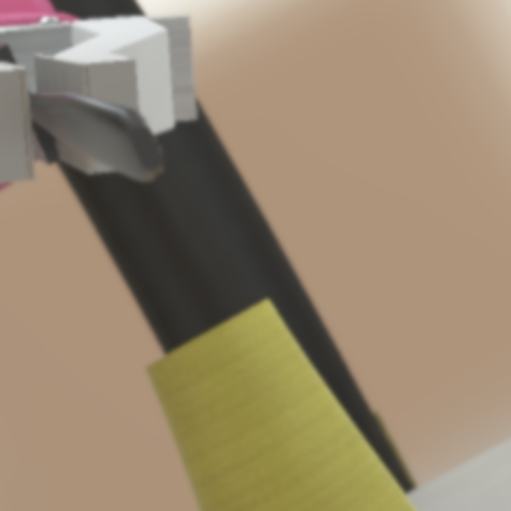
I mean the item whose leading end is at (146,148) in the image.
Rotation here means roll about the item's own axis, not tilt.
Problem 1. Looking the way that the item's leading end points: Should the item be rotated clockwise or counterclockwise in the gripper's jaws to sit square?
Counterclockwise
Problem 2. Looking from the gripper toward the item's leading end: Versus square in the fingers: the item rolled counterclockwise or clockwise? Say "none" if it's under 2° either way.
Clockwise
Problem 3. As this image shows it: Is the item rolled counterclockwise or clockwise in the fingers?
Counterclockwise
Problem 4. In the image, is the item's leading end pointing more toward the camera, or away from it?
Toward
